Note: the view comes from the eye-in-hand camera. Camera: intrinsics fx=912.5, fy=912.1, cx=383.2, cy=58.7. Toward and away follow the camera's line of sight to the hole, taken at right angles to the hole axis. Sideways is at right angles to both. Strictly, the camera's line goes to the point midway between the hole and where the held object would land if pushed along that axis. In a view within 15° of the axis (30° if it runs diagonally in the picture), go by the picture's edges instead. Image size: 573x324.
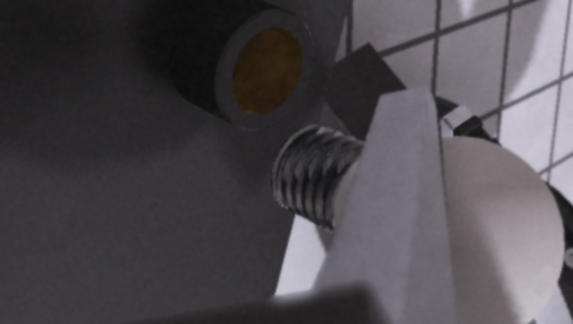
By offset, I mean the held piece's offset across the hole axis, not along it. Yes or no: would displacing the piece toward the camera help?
No
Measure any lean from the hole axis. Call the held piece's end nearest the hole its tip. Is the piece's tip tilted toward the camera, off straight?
No.
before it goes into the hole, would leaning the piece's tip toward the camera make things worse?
no
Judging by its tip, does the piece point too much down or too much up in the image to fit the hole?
down
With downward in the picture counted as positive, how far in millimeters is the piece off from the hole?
+9 mm
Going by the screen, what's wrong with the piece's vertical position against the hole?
It's low
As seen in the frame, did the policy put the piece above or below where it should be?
Below
